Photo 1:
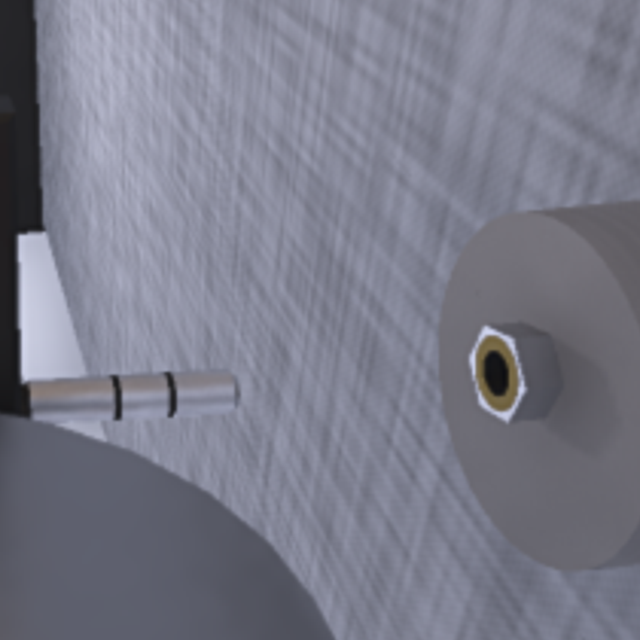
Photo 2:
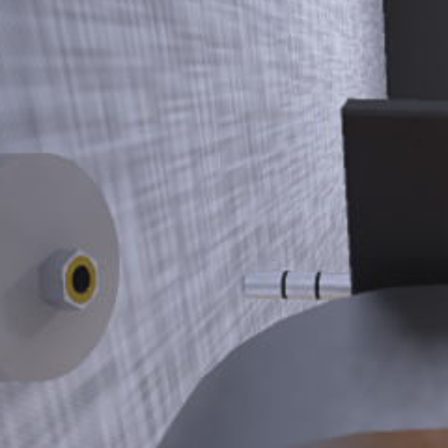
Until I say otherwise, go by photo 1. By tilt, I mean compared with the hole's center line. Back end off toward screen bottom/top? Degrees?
Toward screen top, 2°
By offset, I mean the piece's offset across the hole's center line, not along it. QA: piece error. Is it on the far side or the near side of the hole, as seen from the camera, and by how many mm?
Near side, 0.9 mm
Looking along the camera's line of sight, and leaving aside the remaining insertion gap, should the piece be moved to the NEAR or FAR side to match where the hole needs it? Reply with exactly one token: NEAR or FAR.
FAR
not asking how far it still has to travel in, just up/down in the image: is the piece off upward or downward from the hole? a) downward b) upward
b
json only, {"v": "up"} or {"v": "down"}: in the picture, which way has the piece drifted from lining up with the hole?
{"v": "up"}
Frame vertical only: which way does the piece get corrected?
Toward the bottom
